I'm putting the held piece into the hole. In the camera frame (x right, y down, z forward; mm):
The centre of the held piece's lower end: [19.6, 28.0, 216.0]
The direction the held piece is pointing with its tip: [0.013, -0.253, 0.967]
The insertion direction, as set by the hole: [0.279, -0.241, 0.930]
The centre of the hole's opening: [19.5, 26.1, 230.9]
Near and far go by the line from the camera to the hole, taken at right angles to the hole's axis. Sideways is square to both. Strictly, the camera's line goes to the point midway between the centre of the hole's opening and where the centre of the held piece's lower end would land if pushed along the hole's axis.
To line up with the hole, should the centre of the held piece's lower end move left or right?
left

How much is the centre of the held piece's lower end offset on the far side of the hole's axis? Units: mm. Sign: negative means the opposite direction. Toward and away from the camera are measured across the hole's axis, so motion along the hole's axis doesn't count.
-3.6

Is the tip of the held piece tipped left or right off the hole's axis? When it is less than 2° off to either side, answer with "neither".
left
